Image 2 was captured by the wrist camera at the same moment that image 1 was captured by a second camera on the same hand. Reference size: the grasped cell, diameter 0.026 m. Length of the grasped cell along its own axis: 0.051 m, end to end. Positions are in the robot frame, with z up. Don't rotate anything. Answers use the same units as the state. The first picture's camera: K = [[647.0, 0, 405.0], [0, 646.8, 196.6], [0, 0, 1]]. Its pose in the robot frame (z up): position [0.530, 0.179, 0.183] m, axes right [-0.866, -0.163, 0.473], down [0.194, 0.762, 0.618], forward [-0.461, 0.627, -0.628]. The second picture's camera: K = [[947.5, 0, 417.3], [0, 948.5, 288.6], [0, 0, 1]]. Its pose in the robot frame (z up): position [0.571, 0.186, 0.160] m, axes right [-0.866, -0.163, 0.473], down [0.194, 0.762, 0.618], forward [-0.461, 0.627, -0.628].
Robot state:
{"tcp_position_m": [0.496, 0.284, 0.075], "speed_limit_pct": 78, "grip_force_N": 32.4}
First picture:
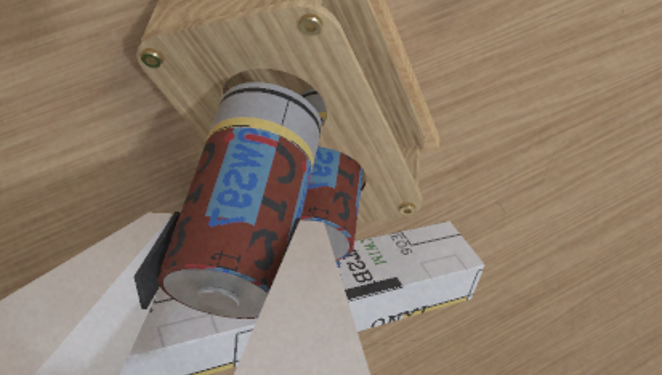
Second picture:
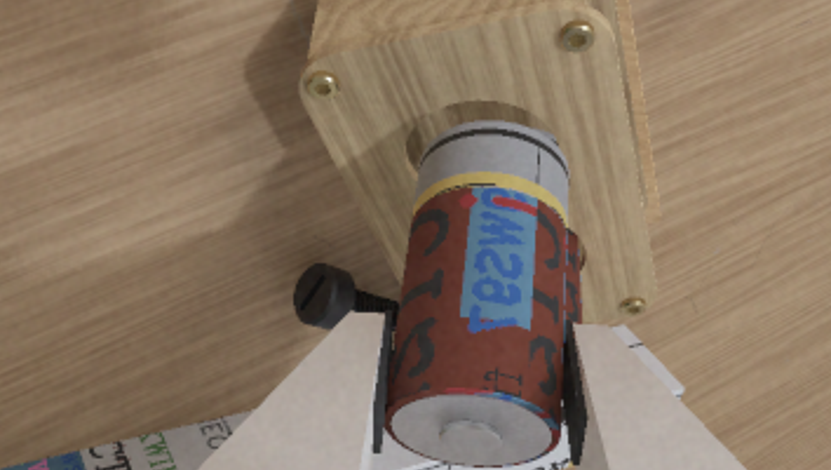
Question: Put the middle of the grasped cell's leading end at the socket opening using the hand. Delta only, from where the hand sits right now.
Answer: [-0.004, 0.004, -0.010]
